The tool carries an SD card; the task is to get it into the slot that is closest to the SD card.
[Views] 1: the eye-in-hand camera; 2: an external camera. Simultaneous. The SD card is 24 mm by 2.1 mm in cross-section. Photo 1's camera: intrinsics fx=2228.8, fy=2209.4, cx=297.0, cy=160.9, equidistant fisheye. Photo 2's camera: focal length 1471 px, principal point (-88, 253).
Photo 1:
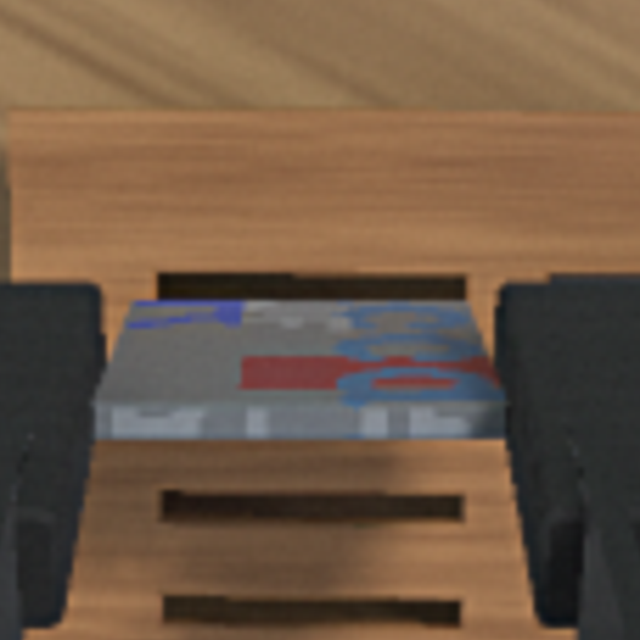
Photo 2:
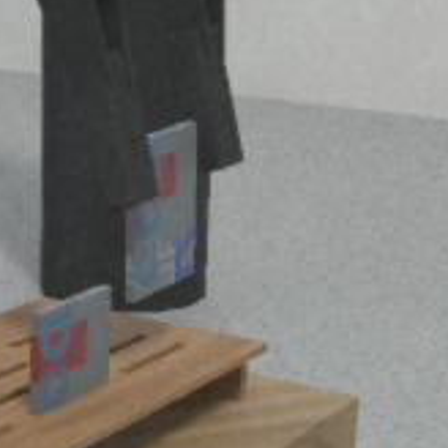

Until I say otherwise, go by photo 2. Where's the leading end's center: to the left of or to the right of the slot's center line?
Right
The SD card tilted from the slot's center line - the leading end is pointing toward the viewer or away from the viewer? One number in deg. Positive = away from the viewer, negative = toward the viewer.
2.4
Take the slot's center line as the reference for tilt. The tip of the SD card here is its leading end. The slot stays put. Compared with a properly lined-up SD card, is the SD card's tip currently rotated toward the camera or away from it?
The tip is rotated 2.4° away from the camera.
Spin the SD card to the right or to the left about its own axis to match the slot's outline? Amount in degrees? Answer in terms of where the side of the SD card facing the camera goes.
0.0°
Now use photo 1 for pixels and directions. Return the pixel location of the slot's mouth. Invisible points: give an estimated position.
(310, 290)
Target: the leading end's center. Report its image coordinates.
(299, 313)
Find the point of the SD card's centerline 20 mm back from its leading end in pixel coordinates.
(299, 376)
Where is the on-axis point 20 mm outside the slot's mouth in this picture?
(297, 343)
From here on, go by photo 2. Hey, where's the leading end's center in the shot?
(160, 287)
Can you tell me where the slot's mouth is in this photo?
(152, 357)
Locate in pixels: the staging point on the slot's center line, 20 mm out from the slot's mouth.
(156, 262)
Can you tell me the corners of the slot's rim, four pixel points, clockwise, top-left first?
(116, 370), (176, 341), (187, 344), (127, 373)
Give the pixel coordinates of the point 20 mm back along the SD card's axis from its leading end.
(161, 190)
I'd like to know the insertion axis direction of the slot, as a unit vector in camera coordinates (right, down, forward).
[0.00, 0.97, 0.24]
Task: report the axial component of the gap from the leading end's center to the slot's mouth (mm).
15.0
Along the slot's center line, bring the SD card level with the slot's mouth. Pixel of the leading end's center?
(157, 358)
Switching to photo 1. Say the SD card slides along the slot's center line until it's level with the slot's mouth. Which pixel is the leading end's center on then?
(309, 276)
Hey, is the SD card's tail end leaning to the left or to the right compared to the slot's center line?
Right
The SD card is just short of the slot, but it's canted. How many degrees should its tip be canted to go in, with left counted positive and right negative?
-2.8°
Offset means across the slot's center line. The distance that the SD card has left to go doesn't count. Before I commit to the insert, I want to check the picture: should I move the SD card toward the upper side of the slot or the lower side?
Move it toward the lower side in the picture.
